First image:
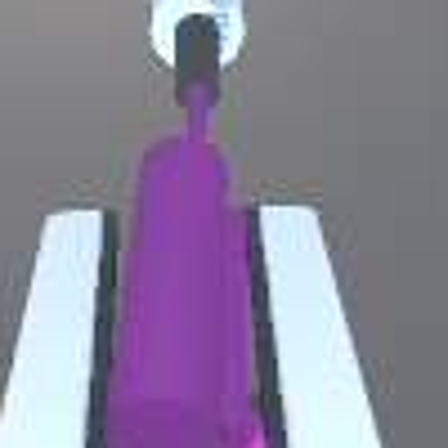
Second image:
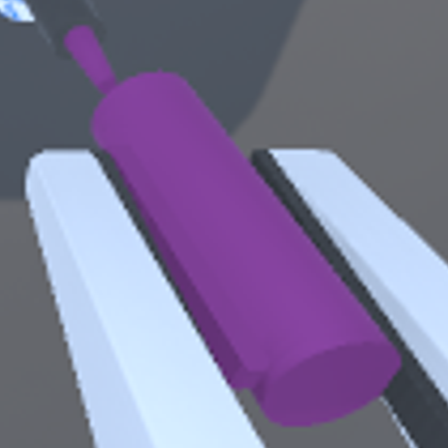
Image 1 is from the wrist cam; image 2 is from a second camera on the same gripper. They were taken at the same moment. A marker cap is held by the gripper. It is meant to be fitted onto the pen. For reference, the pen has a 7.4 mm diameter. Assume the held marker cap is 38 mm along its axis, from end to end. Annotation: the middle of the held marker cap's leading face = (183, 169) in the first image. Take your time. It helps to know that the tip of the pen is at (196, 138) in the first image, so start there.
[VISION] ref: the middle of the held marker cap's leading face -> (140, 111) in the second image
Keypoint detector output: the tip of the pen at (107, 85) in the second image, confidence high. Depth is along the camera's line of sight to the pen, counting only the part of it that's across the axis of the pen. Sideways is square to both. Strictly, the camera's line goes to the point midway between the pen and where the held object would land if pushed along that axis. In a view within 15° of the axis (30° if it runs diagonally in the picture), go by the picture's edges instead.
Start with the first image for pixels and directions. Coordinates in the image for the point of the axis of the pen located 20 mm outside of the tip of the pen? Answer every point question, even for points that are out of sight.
(195, 251)
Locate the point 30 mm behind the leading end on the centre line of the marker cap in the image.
(167, 369)
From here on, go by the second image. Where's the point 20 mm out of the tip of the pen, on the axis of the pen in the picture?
(178, 201)
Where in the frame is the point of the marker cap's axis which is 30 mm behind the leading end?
(281, 315)
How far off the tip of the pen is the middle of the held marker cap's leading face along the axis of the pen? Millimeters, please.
6 mm
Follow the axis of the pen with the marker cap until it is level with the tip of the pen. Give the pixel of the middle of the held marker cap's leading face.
(122, 82)
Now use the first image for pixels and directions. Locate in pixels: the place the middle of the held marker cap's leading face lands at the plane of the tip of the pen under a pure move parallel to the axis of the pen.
(184, 141)
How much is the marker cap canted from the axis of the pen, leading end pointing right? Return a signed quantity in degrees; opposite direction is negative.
2
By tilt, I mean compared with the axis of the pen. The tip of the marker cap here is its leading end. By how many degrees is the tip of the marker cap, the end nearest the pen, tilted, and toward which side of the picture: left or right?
2° to the right
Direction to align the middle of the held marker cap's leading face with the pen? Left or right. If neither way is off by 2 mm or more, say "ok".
ok
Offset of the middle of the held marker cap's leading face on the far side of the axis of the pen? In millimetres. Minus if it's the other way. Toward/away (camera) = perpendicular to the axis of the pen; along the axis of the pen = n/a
0
